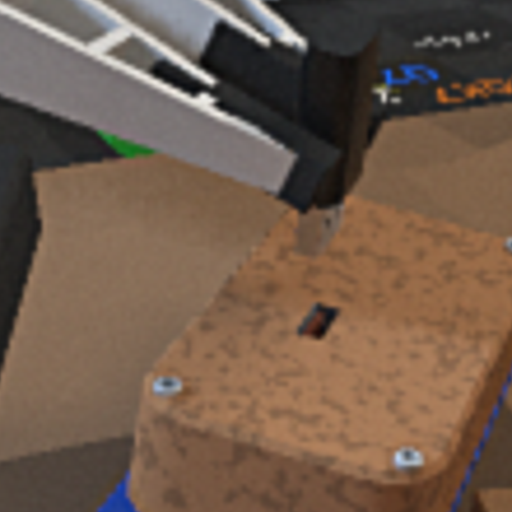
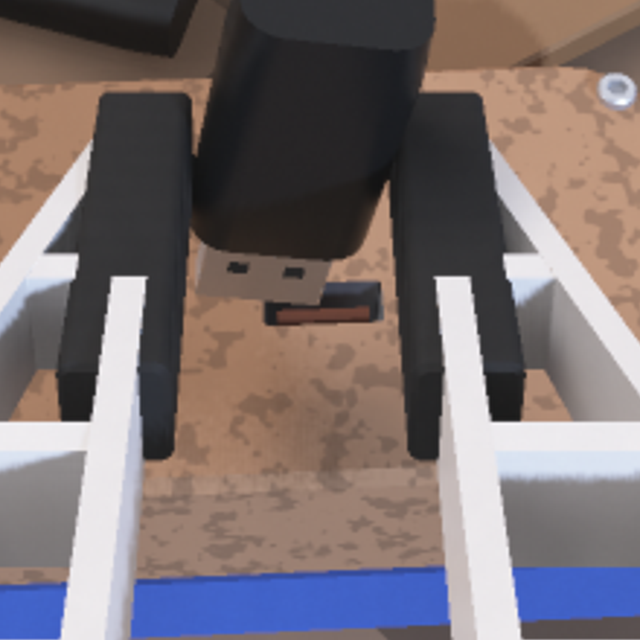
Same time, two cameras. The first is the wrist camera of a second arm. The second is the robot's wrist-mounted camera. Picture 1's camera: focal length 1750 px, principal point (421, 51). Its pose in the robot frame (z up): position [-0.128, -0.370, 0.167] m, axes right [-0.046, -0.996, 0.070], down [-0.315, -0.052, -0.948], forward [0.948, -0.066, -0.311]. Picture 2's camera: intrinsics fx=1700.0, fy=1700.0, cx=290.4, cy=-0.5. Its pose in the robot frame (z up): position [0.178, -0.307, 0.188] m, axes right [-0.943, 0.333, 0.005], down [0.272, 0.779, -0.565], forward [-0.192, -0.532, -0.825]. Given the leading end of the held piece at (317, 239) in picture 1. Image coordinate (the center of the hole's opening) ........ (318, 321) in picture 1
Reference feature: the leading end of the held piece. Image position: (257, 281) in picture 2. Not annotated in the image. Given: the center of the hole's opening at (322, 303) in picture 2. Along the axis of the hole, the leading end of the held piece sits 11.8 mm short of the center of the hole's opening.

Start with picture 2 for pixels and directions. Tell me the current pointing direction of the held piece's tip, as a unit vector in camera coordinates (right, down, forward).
[-0.16, 0.65, 0.74]
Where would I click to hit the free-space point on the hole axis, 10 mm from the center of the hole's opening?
(324, 250)
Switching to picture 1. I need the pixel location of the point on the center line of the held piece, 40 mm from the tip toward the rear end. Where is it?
(342, 44)
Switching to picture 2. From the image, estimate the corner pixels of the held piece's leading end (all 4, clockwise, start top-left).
(196, 256), (317, 267), (318, 307), (194, 296)
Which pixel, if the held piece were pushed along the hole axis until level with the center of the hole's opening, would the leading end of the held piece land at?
(258, 342)
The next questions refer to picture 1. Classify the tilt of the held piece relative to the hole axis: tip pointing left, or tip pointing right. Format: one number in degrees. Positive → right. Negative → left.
2
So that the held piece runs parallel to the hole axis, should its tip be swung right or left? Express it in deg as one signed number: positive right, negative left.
-2
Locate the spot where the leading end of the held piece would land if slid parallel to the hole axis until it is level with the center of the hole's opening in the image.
(307, 298)
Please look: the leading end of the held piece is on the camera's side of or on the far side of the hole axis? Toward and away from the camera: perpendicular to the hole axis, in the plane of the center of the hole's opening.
far side
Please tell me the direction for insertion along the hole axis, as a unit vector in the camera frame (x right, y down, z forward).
[-0.18, 0.93, 0.33]
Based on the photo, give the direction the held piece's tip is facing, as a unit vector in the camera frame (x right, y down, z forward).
[-0.13, 0.87, 0.48]
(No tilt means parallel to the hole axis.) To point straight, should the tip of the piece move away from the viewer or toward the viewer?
toward
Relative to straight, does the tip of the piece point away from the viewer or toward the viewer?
away
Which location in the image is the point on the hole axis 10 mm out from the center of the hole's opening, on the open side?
(327, 270)
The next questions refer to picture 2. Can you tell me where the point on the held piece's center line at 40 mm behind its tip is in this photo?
(332, 17)
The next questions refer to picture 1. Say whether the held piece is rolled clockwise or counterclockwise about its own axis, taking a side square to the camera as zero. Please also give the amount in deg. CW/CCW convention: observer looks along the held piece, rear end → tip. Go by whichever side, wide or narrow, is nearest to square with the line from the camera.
Unclear from this view: somewhere between 21° clockwise and 12° counterclockwise. I'd look again from closer, or from another side.
